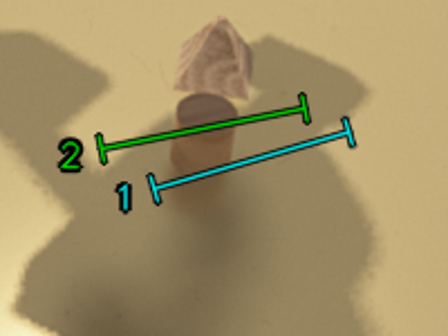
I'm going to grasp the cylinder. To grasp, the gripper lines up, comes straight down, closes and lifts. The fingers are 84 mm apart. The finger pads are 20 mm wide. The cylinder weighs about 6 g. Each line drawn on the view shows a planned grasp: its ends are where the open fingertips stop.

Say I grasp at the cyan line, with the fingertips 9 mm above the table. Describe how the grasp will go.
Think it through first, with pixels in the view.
Open fingertips: (154, 188) and (348, 132)
Way in: clear.
The fingers overlap it by 14 mm from their tips.
They only catch its edge, so the first finger pushes it aside.
Answer: A finger catches its edge, and pushes it aside.
